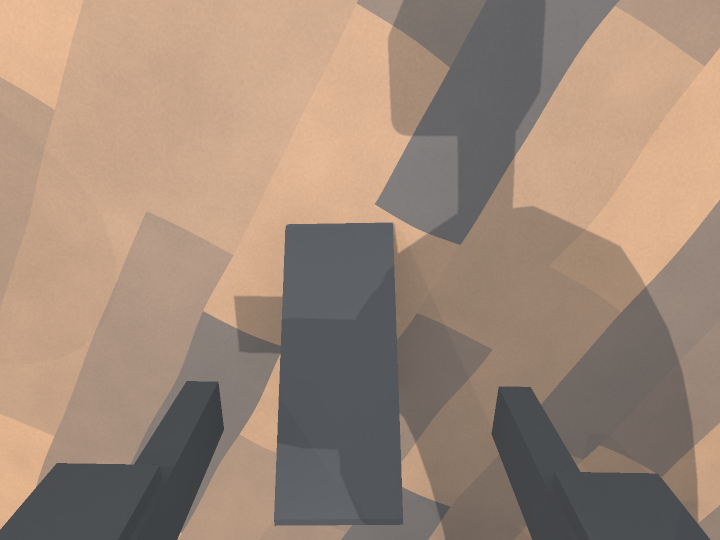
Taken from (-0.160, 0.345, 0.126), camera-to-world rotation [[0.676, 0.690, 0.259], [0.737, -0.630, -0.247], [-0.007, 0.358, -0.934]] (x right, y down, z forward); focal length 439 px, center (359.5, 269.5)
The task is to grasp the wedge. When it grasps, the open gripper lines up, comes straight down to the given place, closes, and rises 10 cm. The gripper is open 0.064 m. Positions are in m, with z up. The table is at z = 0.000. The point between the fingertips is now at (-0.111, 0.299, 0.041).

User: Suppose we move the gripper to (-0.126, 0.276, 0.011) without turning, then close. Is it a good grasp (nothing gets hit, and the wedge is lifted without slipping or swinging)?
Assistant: No

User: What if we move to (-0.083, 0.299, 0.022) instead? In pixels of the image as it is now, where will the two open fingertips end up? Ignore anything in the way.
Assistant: (315, 422) and (534, 425)

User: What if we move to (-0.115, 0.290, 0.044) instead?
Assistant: (181, 423) and (457, 428)
